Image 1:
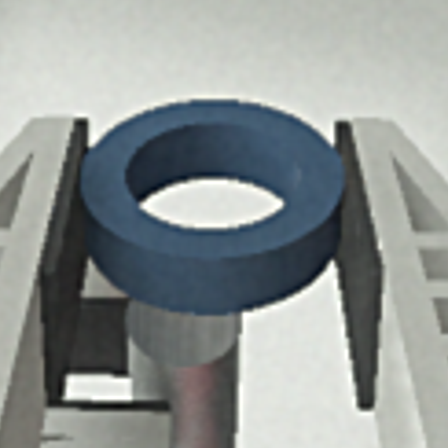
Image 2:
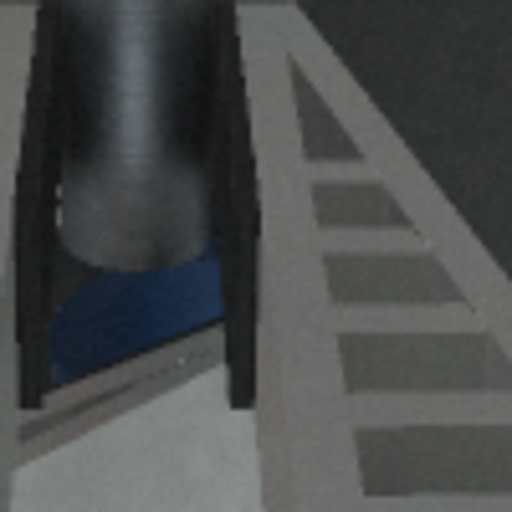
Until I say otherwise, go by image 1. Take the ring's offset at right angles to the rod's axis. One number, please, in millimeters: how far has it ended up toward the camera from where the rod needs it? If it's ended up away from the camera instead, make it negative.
-4.6 mm

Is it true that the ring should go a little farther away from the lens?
No

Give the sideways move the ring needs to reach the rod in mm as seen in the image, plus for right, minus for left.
-2.8 mm

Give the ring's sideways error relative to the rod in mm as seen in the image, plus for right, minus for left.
+2.8 mm

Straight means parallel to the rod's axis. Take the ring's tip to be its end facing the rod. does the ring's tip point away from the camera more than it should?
no
